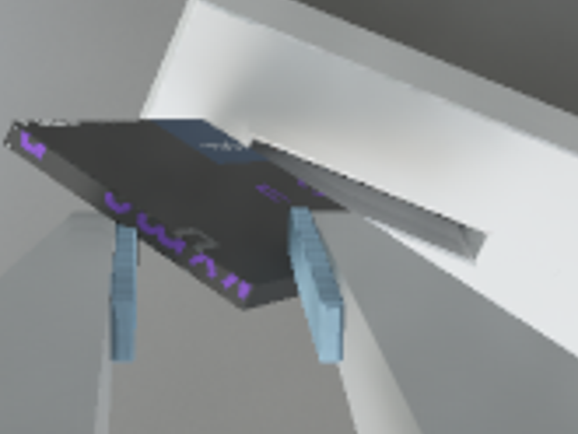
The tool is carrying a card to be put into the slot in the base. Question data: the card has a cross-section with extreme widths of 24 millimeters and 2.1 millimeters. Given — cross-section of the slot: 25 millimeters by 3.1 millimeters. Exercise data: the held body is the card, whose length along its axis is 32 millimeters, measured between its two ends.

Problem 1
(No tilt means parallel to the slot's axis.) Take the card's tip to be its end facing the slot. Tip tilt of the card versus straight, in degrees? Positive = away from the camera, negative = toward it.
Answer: +19°

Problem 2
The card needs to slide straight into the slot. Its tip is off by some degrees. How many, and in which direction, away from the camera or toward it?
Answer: 19 degrees, away from the camera.

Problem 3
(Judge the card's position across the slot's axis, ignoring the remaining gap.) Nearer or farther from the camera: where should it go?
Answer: farther

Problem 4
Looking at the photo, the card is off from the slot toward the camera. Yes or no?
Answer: Yes

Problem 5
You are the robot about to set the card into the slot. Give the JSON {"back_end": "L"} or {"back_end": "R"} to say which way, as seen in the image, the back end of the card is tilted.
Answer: {"back_end": "L"}

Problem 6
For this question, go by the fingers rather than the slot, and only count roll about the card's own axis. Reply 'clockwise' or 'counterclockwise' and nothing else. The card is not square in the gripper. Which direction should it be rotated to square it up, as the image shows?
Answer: counterclockwise

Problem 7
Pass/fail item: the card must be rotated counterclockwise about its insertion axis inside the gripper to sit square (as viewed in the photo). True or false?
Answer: True

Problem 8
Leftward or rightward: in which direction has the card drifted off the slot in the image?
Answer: Leftward

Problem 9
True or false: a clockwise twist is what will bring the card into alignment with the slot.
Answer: False

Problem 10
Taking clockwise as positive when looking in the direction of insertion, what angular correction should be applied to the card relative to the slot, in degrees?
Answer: -3°
